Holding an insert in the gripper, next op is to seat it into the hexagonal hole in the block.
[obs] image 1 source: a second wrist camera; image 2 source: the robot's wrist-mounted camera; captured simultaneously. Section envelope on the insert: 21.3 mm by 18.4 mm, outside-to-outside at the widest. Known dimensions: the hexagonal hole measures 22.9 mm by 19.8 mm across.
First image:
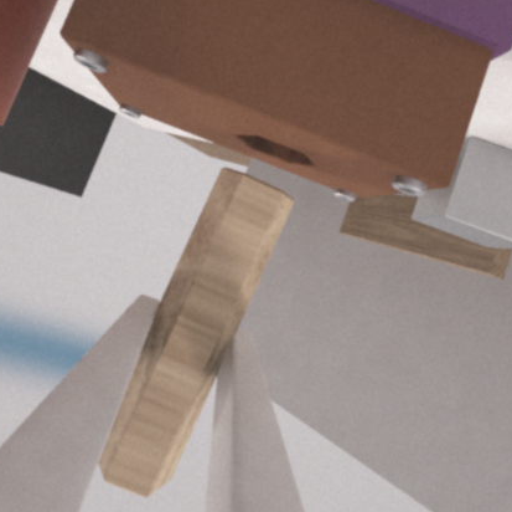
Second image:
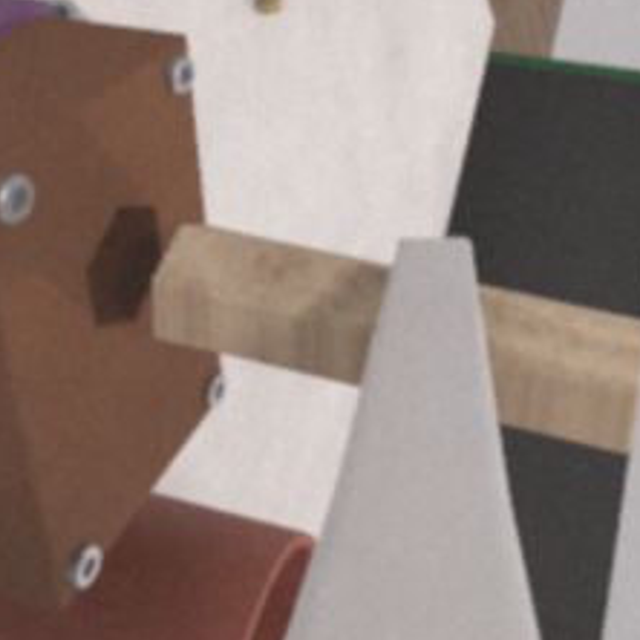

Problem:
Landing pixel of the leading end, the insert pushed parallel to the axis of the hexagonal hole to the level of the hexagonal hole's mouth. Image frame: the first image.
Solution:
(271, 149)
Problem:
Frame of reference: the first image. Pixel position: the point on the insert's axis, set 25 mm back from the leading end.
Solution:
(219, 270)
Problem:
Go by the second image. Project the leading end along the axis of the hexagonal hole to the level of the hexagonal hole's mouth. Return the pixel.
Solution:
(130, 268)
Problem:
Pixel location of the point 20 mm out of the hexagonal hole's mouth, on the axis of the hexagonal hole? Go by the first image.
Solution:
(248, 221)
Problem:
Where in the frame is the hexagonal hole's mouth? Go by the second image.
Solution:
(128, 265)
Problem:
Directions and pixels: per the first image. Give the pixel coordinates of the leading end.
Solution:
(259, 182)
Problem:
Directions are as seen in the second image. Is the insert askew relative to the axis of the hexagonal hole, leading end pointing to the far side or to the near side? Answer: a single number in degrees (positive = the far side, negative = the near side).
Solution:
-4
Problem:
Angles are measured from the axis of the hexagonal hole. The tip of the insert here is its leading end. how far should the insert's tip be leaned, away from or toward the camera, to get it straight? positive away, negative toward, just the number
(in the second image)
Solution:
+4°
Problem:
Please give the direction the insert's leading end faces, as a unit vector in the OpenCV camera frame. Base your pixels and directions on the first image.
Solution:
[0.41, -0.91, 0.07]
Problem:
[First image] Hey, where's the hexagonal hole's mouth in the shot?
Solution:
(275, 150)
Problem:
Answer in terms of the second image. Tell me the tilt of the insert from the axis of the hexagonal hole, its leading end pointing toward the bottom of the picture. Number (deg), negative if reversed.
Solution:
-2
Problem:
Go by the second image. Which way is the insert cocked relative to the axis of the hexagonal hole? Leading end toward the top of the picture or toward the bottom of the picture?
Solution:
Up
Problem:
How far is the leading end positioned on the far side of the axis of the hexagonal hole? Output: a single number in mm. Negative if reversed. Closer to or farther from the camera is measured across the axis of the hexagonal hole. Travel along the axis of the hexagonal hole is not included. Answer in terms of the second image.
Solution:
1
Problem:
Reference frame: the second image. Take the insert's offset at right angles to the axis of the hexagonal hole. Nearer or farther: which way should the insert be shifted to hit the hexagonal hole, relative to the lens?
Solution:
Nearer
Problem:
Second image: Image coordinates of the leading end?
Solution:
(178, 278)
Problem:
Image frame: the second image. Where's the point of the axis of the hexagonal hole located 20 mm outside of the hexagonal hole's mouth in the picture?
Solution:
(233, 286)
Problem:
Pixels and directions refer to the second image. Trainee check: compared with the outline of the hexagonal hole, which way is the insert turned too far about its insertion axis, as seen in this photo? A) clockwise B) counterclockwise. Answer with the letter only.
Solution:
A
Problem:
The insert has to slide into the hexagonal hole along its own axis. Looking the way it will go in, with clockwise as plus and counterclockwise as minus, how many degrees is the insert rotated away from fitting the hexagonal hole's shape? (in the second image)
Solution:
+2°
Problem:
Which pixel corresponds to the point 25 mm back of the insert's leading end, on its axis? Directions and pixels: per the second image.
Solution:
(316, 310)
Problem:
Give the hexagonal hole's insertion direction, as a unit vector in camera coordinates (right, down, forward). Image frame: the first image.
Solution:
[0.35, -0.93, 0.10]
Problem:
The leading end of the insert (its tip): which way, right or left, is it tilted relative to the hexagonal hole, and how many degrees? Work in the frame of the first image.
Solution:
Right, 4°
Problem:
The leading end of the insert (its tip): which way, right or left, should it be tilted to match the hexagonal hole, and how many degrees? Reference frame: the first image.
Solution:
Left, 4°
